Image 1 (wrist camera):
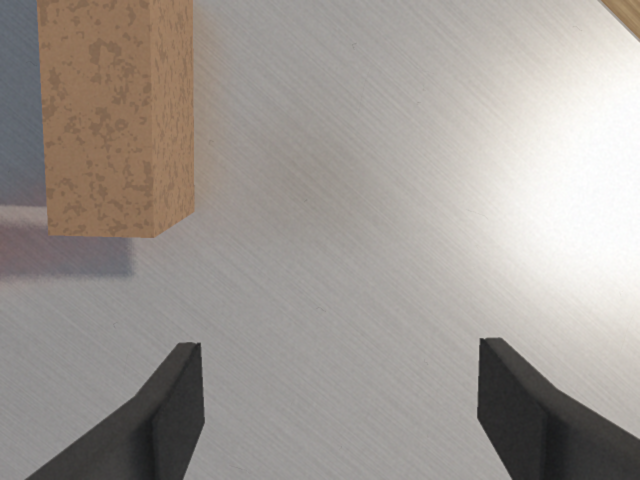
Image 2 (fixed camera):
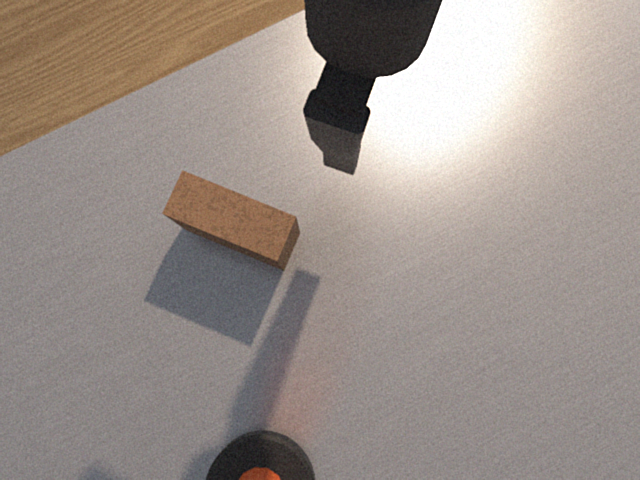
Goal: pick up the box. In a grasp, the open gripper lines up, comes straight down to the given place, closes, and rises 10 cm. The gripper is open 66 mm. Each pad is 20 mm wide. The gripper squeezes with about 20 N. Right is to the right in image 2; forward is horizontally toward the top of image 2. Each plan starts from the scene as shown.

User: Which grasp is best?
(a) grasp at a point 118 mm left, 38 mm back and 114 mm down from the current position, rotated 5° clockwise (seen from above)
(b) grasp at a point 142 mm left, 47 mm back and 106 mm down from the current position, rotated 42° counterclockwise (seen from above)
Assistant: (a)

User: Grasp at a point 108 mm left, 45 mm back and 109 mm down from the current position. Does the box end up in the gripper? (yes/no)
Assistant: yes

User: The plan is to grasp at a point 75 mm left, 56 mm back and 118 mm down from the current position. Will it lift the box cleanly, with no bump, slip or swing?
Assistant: Yes.

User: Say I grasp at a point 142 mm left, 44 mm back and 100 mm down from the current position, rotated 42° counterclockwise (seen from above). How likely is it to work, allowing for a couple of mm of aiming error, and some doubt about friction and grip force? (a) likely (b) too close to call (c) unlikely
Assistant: c

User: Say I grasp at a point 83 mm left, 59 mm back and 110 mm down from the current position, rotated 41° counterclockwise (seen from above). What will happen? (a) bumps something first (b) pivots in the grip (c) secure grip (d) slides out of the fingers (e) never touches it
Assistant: a

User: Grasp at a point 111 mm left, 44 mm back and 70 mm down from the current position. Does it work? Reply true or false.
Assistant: false
